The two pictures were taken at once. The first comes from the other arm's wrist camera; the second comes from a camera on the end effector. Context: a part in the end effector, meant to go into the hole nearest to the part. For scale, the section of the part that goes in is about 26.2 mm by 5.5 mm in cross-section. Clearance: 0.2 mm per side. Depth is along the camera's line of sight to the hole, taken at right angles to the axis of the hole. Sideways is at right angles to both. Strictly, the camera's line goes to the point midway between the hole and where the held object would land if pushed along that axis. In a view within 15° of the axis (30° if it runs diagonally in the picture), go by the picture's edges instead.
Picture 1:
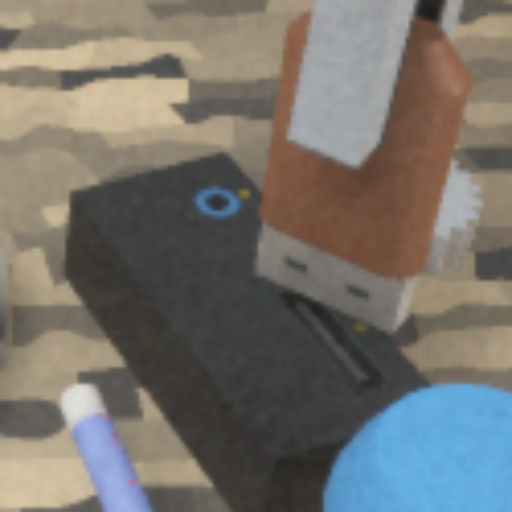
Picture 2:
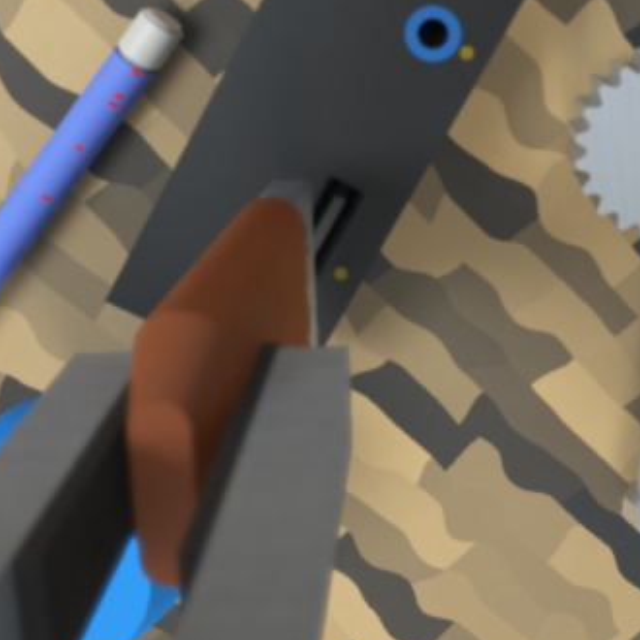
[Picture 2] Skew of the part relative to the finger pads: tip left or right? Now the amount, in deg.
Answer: 3° right
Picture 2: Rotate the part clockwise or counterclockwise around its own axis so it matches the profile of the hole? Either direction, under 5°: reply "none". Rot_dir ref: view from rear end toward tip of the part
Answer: Clockwise
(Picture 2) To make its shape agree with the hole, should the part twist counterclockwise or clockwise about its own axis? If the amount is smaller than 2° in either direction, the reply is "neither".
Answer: Clockwise
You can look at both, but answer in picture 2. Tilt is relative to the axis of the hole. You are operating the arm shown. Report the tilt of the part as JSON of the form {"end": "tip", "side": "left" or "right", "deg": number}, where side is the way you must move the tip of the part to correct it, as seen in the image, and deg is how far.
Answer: {"end": "tip", "side": "left", "deg": 3}
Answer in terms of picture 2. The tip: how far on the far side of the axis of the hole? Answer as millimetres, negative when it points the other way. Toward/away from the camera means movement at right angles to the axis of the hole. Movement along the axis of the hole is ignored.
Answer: -1.7
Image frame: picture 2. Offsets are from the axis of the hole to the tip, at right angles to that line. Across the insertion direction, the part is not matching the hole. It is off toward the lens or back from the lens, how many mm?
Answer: Toward the lens, 1.7 mm.
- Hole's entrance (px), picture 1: (331, 337)
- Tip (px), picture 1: (329, 294)
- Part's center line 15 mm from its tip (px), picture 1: (343, 224)
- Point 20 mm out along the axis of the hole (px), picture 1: (355, 245)
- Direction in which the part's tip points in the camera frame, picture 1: [0.03, 0.62, 0.78]
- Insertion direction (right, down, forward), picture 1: [-0.02, 0.64, 0.76]
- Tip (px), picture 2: (295, 266)
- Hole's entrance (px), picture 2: (308, 256)
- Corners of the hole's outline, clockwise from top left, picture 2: (331, 175), (365, 193), (286, 333), (252, 317)
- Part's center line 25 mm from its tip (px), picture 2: (250, 346)
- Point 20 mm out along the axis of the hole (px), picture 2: (286, 314)
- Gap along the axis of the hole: 8.7 mm
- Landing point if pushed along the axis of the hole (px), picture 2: (304, 243)
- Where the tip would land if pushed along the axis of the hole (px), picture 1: (319, 333)
